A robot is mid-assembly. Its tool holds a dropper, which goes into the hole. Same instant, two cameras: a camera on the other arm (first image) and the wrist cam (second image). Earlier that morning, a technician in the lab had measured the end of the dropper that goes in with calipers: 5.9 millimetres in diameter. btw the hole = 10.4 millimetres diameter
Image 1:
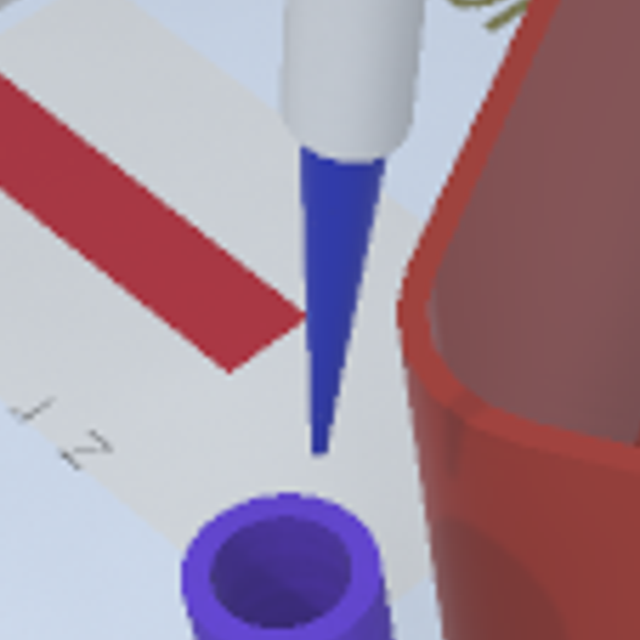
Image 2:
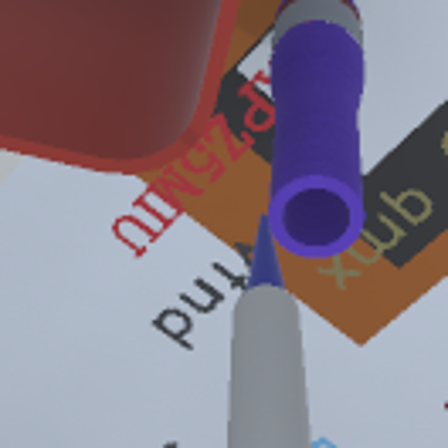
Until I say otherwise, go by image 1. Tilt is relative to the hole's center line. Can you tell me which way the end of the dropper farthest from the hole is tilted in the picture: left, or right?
Right

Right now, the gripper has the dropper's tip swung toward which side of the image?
Left

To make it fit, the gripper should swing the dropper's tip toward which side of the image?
Right

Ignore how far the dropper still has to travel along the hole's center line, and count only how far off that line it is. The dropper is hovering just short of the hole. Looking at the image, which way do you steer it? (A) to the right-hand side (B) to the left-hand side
B

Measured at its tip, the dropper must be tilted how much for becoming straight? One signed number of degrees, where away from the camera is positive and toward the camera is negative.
-5.5°

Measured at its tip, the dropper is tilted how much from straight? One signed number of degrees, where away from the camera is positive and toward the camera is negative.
+5.5°

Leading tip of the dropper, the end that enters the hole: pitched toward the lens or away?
Away

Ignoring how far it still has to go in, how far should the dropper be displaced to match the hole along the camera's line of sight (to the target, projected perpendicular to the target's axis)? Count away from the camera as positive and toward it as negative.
-7 mm

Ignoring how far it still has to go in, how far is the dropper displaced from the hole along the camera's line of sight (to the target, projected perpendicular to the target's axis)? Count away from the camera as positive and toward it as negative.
+7 mm
